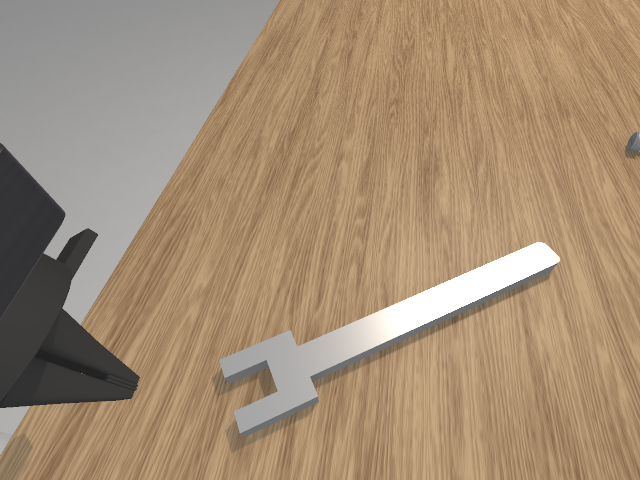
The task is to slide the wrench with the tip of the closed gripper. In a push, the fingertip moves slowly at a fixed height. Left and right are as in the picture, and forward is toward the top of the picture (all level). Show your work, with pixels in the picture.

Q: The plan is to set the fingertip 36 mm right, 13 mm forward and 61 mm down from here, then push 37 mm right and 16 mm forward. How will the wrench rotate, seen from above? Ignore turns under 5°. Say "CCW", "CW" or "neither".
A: Center of mass: (393, 324)
Path: (233, 395) to (291, 369)
The line of the push goes through the center of mass.
That leaves almost no lever to turn it.
Answer: neither
